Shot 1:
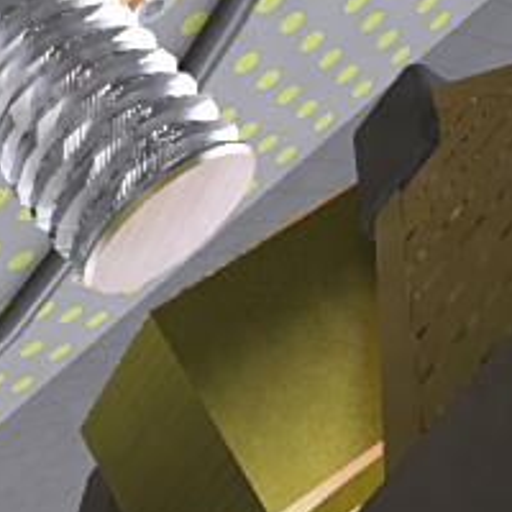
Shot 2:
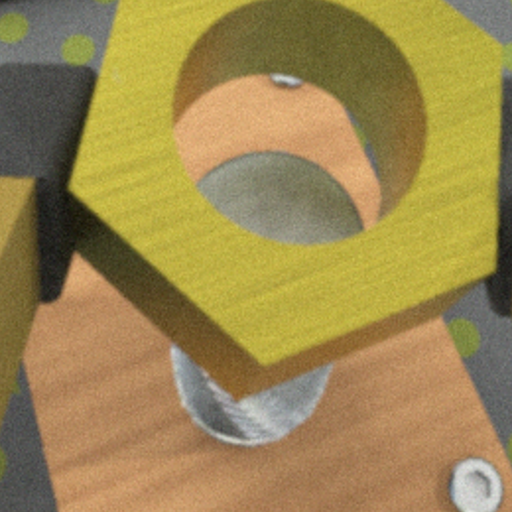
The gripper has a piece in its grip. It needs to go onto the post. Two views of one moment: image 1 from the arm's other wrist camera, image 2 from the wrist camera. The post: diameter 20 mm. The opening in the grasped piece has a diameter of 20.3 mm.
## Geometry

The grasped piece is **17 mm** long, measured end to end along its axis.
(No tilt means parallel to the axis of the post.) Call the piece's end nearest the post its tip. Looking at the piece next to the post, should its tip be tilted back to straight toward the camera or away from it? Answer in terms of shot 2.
Its tip should be tilted back toward the camera.
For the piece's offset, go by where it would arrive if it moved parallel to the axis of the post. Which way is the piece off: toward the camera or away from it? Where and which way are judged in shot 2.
Away from the camera, 1.6 mm.
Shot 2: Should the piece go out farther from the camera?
No
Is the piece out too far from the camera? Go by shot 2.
Yes
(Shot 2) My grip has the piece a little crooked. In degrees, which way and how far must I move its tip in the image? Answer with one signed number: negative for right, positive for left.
-5°
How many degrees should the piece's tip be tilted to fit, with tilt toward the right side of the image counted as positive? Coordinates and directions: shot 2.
5°
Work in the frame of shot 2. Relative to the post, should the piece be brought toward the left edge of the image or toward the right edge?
It should be brought toward the right edge.
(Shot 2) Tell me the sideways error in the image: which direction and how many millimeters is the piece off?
Left, 0.8 mm
